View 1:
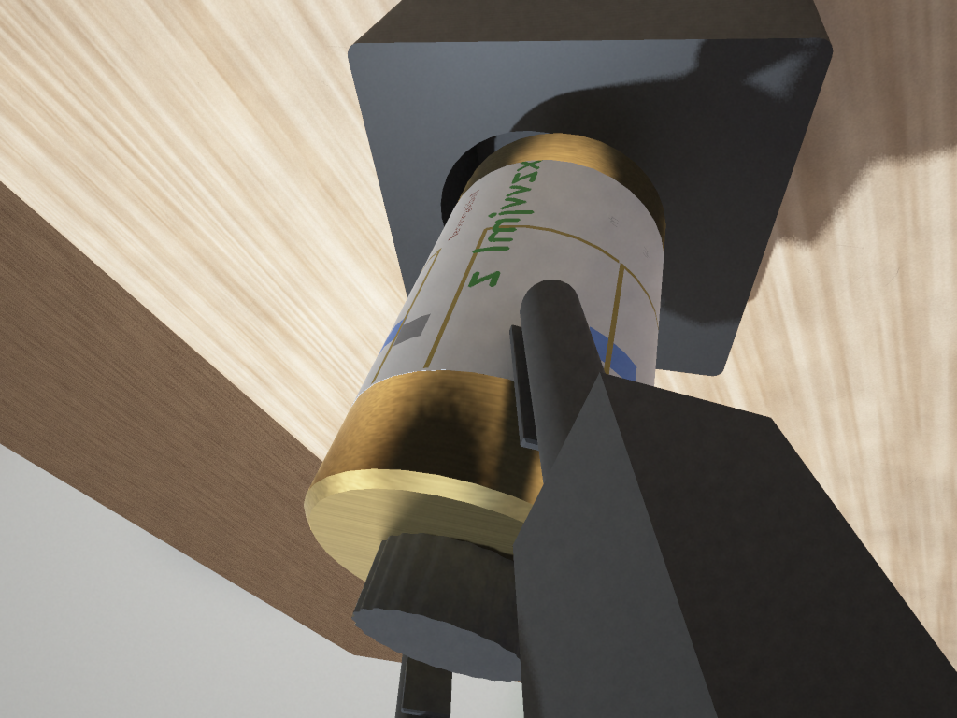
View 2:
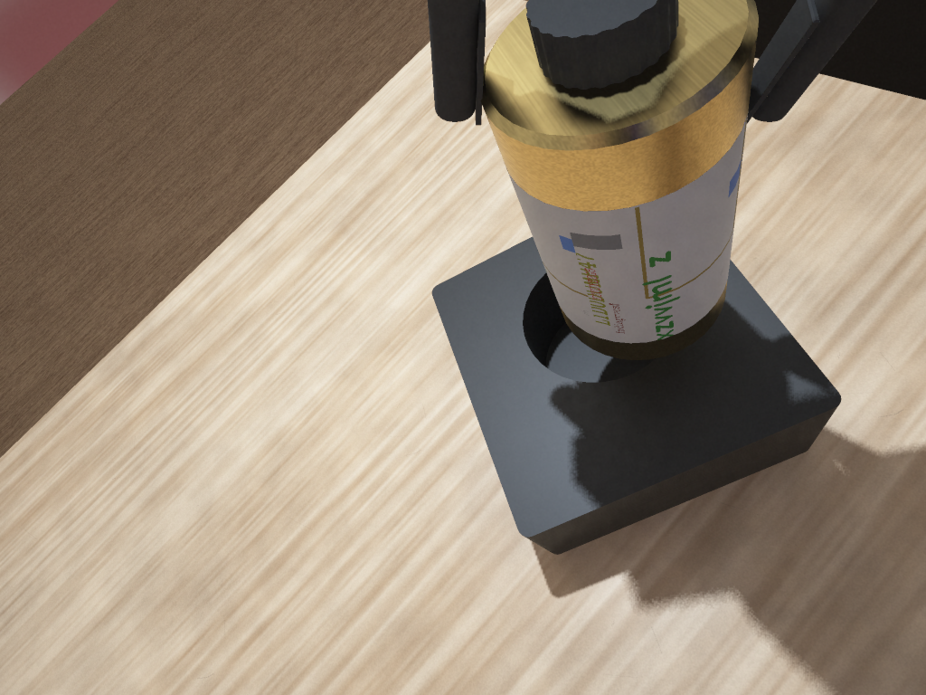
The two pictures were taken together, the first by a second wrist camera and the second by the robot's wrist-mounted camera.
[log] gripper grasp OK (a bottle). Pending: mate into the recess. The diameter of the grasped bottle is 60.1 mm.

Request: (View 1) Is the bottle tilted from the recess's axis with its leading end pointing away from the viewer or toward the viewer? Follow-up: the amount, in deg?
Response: 0°
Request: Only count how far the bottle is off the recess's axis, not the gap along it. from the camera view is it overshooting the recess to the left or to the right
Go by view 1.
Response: to the right
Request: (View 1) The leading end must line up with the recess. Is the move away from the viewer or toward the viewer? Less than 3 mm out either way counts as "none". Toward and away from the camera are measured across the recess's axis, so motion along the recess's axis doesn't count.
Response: away
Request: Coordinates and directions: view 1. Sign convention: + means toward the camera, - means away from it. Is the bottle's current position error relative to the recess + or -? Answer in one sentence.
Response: The error is +.
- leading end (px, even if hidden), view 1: x=559, y=228
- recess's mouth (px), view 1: x=531, y=223
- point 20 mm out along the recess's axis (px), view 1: x=519, y=258
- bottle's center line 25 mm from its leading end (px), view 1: x=543, y=282
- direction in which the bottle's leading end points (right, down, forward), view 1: [0.26, -0.72, 0.64]
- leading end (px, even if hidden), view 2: x=639, y=291
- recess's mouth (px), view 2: x=596, y=312
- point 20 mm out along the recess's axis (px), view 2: x=589, y=287
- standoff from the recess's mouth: 23 mm
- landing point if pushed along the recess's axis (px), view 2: x=643, y=320
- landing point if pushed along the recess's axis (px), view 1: x=571, y=187
